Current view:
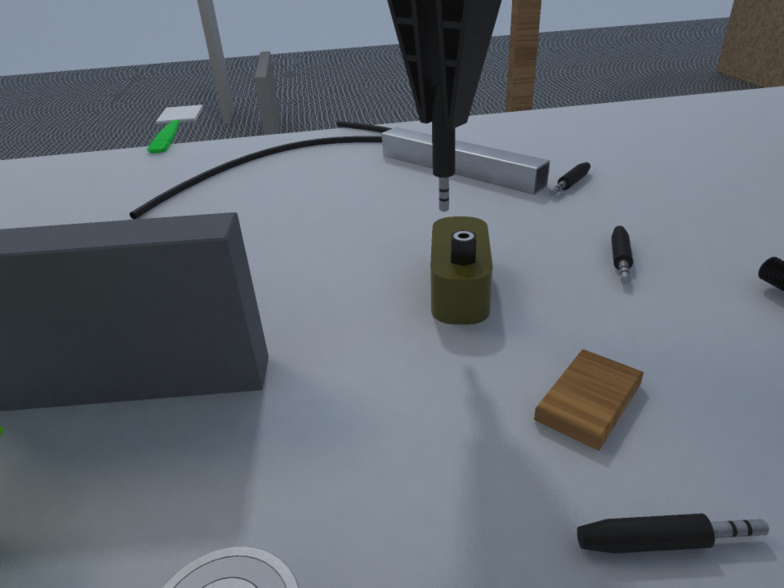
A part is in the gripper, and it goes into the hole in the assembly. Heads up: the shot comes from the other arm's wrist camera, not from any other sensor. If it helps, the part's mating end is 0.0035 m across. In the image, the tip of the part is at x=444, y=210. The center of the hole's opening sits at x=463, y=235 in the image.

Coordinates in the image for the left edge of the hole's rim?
x=457, y=235
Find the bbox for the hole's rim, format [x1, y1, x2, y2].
[457, 233, 469, 238]
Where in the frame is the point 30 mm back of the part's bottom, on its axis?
x=443, y=126
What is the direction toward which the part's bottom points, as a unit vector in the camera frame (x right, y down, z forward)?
[0.06, 0.80, 0.60]
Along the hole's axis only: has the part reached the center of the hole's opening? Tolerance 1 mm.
No
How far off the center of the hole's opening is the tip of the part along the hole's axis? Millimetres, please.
11.0 mm
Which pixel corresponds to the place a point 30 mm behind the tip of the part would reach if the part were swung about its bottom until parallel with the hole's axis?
x=444, y=124
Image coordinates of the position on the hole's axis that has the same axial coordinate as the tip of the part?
x=464, y=207
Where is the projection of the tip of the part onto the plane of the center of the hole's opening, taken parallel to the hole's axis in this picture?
x=444, y=238
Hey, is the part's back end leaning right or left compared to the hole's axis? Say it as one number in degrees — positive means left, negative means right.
0
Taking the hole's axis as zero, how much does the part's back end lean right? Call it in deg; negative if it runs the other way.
0
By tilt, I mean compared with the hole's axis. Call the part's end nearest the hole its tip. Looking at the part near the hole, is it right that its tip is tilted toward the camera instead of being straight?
No
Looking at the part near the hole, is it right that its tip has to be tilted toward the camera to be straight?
Yes
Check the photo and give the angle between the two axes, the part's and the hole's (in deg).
3°
